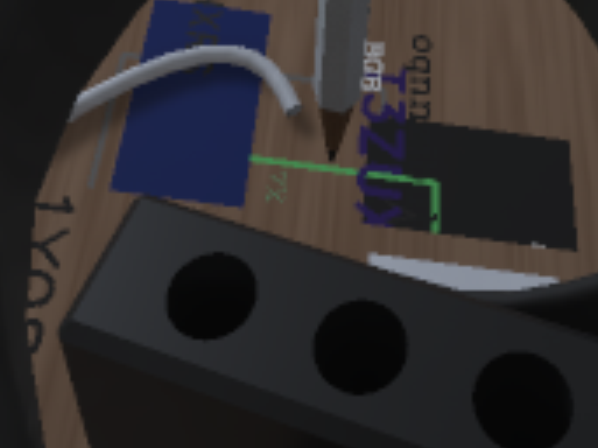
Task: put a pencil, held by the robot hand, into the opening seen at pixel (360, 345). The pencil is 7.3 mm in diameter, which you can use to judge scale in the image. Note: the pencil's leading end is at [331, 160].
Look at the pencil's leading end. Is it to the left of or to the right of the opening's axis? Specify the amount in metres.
left, 0.0023 m

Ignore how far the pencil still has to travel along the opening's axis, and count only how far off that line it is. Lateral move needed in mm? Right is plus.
2.3 mm

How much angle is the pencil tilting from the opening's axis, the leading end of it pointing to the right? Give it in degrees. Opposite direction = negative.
-6

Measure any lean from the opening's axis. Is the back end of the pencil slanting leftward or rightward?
It slants rightward.

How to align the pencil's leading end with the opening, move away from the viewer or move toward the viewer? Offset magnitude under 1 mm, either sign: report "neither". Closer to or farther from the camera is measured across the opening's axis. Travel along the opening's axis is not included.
toward

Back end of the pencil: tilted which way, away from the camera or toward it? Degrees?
Toward the camera, 3°

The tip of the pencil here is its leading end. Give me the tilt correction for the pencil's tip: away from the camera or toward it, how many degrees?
Toward the camera, 3°
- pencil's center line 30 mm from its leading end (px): [341, 27]
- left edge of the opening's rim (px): [312, 350]
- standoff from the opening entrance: 0.0298 m
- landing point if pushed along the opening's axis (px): [341, 278]
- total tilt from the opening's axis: 6°
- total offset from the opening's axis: 0.0118 m
